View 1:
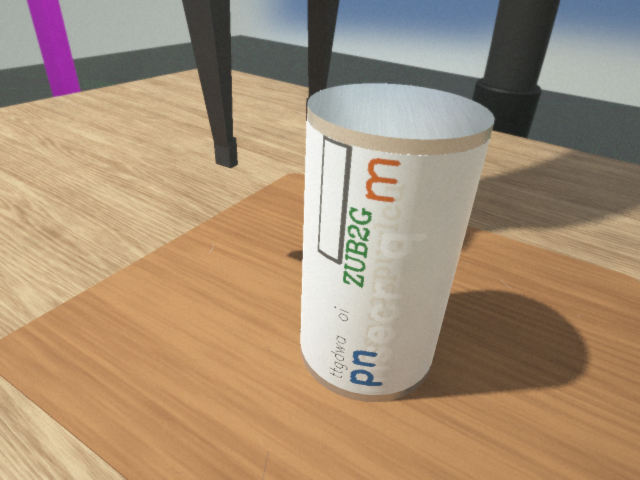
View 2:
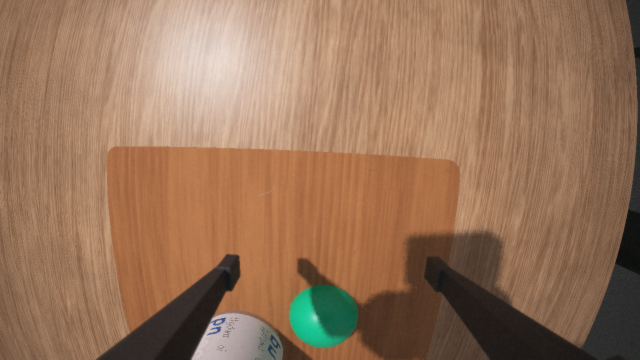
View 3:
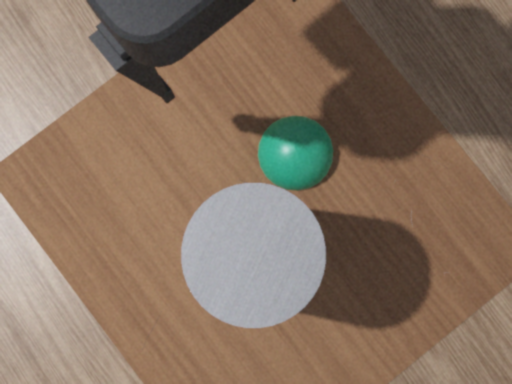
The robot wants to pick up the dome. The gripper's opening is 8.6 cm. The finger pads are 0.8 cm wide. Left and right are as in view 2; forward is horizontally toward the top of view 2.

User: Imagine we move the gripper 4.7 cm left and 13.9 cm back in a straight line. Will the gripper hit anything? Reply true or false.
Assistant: true
